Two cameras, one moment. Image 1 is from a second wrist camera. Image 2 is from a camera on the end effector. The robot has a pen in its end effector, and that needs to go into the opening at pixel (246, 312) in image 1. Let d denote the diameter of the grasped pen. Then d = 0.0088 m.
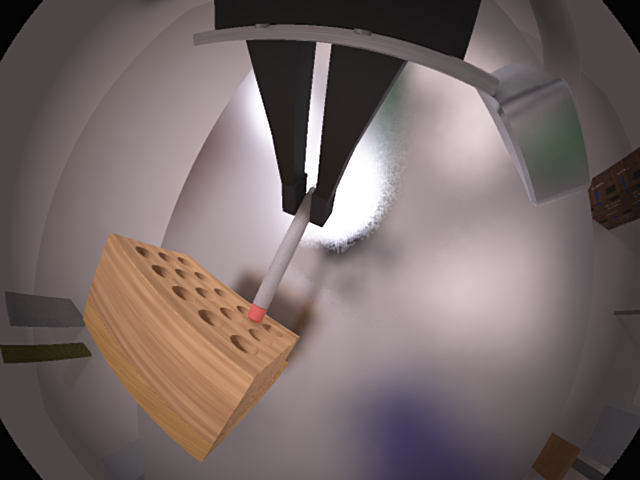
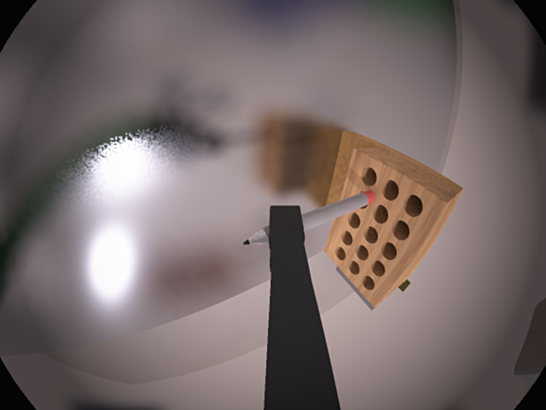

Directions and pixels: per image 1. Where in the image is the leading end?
[254, 319]

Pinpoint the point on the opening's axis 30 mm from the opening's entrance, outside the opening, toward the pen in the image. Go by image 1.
[271, 269]

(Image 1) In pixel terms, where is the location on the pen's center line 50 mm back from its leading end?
[292, 237]

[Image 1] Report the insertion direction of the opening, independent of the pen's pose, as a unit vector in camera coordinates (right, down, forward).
[-0.51, 0.85, -0.13]

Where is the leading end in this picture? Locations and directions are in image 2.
[371, 195]

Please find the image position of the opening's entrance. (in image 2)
[361, 200]

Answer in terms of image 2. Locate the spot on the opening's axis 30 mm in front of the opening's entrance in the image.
[332, 208]

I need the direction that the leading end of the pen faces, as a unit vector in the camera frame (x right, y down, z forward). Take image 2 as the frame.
[0.89, -0.27, 0.37]

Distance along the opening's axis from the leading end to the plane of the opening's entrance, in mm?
1.6 mm

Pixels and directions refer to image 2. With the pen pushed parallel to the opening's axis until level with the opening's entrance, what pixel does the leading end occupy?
[372, 195]

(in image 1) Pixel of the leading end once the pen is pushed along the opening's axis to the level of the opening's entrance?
[252, 321]

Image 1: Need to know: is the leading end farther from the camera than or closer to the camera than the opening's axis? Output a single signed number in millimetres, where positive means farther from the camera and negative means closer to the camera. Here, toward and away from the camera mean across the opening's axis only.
-9.8

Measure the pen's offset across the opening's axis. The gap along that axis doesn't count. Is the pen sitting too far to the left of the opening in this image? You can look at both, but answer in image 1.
No

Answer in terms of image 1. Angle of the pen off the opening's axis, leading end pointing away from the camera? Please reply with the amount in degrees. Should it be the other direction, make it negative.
-1.4

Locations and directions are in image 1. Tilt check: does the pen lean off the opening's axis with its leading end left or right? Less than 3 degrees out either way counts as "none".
right
